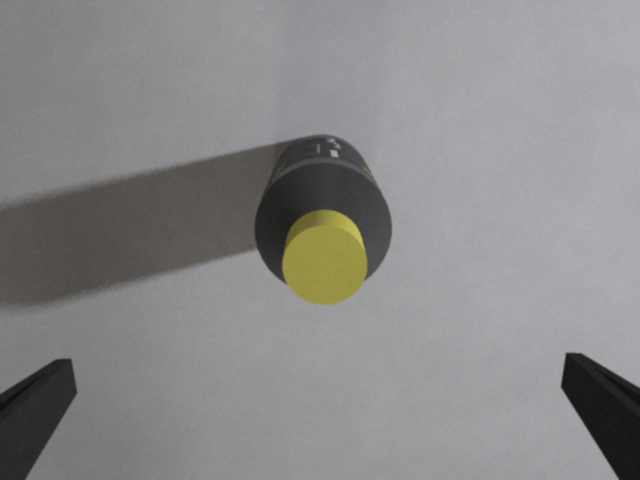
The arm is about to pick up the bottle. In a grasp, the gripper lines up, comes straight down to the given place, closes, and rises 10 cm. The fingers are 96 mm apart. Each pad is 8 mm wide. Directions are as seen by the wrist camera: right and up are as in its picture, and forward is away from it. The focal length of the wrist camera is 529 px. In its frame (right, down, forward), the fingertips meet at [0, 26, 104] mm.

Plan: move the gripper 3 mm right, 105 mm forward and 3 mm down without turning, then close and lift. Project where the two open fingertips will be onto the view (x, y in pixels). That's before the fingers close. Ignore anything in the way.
[205, 314] and [447, 312]

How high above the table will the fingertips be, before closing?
104 mm

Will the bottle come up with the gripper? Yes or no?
No
